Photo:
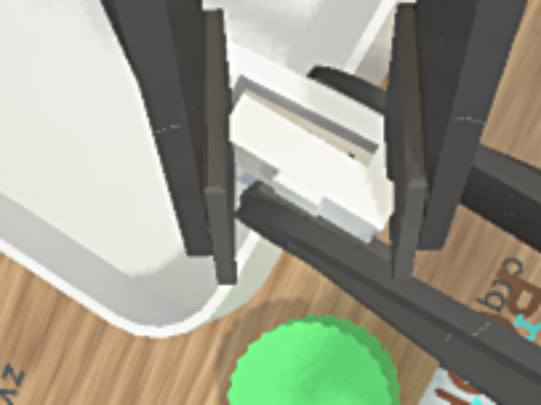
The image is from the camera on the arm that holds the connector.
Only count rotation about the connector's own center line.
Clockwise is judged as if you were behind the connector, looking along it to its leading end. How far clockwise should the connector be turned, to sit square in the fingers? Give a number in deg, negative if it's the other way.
-31.9

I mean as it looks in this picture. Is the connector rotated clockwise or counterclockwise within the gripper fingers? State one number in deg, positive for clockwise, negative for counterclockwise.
+31.9
